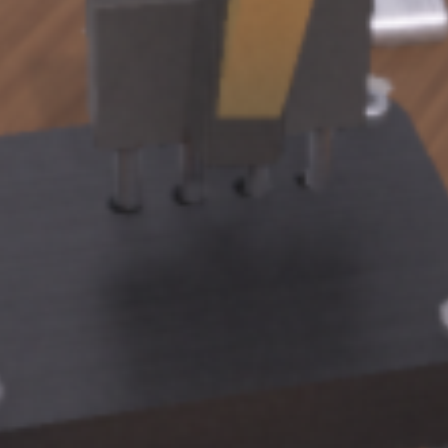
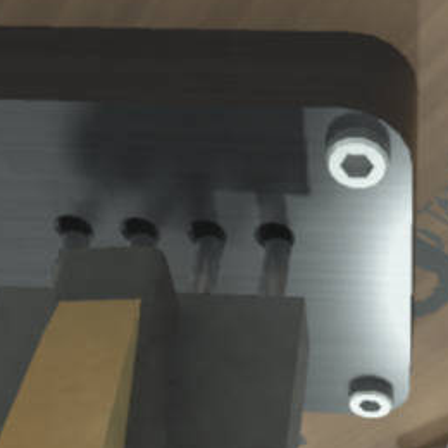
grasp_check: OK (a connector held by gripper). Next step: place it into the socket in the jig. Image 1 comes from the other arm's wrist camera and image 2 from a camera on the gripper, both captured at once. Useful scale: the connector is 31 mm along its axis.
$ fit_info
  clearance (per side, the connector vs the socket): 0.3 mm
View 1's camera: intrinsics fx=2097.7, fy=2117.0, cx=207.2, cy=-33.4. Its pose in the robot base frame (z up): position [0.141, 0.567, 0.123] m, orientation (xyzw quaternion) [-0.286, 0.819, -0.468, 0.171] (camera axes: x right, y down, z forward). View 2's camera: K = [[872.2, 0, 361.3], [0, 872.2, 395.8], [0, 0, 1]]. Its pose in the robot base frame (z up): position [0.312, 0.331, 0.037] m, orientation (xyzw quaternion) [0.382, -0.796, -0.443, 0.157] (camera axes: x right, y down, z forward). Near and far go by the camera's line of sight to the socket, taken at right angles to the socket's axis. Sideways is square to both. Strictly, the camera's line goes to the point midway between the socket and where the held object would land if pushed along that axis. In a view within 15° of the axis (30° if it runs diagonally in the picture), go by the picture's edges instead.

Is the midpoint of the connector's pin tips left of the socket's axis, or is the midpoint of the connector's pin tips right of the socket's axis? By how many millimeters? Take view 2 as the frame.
Right, 0.7 mm
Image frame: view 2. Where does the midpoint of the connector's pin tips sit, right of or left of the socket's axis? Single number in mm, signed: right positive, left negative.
0.7
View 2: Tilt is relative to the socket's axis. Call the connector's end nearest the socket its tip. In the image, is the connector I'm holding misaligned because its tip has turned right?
No
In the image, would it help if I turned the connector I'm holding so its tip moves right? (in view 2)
Yes
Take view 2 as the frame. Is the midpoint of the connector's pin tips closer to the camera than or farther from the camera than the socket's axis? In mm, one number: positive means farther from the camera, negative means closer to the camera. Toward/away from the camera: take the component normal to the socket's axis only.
1.0
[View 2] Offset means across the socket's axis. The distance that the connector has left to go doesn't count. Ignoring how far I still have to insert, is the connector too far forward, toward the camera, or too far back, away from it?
It's too far back.
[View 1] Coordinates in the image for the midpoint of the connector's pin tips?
[224, 192]
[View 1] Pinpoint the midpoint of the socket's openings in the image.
[220, 190]
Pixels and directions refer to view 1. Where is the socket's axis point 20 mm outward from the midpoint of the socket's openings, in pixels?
[218, 54]
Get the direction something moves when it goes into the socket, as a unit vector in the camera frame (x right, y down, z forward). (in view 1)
[0.01, 0.86, 0.50]
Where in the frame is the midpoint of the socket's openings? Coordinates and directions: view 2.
[173, 233]
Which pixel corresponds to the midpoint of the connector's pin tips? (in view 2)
[176, 244]
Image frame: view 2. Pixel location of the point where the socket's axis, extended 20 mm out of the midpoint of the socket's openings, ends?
[133, 371]
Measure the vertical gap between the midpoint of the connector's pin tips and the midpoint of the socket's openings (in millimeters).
0.5 mm
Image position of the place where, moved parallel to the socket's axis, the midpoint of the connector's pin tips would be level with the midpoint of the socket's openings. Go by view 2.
[177, 240]
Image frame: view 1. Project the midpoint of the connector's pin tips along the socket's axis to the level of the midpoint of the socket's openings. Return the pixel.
[224, 195]
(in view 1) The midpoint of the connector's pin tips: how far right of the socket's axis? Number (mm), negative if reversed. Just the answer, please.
0.5
